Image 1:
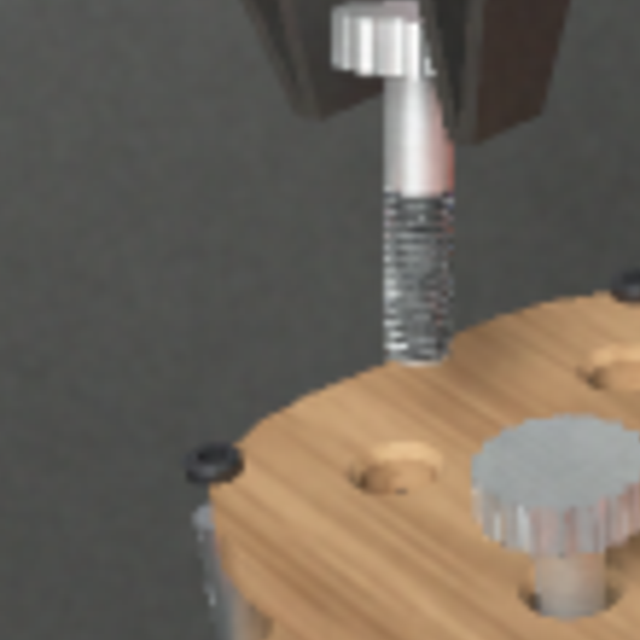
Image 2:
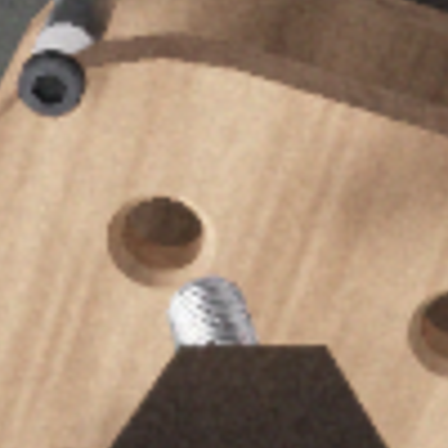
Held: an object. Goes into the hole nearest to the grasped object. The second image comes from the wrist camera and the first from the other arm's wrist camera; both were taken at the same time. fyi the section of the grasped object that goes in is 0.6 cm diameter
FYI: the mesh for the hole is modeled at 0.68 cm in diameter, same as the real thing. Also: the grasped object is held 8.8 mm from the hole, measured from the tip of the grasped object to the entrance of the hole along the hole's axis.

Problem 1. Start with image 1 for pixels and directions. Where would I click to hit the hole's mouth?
(396, 468)

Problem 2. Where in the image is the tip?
(418, 356)

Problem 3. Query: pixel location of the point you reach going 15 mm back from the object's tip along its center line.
(418, 186)

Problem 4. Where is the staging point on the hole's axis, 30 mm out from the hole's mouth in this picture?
(356, 153)

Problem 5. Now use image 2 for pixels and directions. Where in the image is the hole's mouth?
(161, 241)

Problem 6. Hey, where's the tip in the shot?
(207, 308)

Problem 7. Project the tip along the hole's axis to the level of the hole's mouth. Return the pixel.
(220, 242)

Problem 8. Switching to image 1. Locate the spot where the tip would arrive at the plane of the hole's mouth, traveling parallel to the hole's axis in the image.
(428, 443)

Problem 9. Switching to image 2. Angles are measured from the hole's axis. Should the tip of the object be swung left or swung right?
It should be swung right.

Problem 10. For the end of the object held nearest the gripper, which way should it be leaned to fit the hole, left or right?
left

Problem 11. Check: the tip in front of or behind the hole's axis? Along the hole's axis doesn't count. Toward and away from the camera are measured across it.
In front

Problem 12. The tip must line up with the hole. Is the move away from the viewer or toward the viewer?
Away

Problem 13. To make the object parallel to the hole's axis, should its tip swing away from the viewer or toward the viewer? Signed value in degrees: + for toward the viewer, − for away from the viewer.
7

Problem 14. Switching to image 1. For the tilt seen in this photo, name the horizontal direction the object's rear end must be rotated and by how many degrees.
Left, 7°

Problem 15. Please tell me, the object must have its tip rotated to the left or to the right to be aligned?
To the right.
